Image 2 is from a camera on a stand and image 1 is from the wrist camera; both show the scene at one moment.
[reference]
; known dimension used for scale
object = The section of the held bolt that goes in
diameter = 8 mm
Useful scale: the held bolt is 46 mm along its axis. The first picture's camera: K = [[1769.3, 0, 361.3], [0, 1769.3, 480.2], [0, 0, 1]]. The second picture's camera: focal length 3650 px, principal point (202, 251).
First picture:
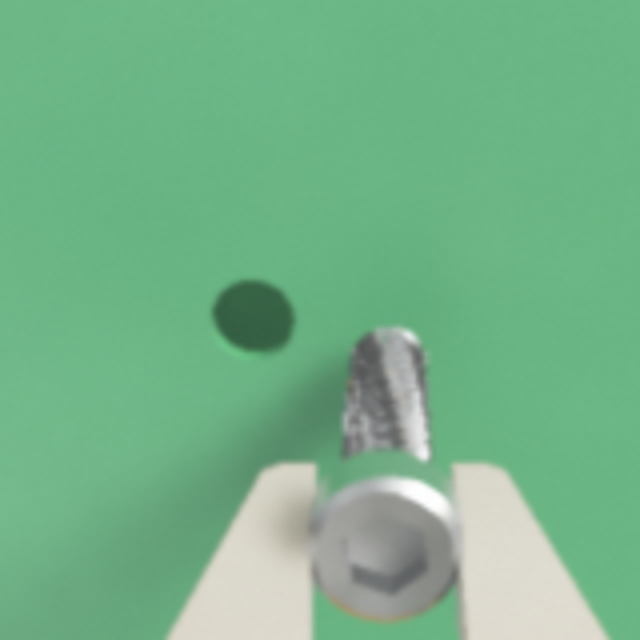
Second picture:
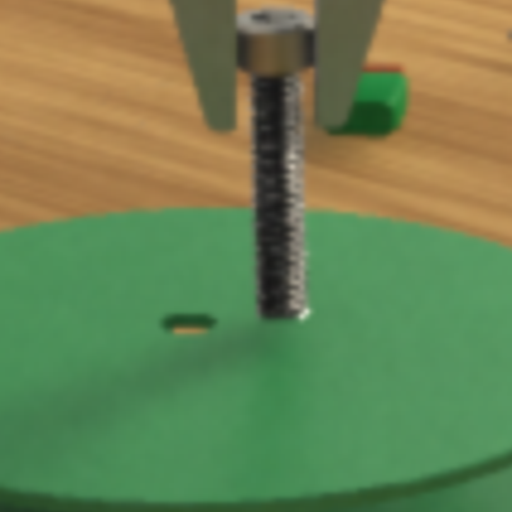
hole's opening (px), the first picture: (252, 320)
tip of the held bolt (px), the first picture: (387, 363)
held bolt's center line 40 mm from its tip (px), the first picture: (385, 525)
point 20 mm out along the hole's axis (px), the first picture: (238, 388)
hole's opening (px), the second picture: (188, 322)
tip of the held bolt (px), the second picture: (281, 313)
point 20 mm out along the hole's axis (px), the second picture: (185, 196)
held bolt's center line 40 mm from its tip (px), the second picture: (274, 54)
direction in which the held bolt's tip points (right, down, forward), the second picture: [0.03, 0.94, 0.33]
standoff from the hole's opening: 2.3 mm
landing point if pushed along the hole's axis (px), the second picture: (281, 328)
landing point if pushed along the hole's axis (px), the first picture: (387, 355)
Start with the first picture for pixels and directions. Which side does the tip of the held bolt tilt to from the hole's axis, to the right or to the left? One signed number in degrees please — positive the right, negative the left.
+1
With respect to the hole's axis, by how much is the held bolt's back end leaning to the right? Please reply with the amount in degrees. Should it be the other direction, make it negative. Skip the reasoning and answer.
-1
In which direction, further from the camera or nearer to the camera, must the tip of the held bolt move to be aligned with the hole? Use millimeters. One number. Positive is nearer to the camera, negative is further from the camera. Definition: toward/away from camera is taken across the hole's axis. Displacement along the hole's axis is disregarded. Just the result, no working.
+2.4
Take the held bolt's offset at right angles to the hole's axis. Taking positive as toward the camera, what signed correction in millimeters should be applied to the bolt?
+2.4 mm
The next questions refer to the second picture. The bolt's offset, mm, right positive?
13.9 mm
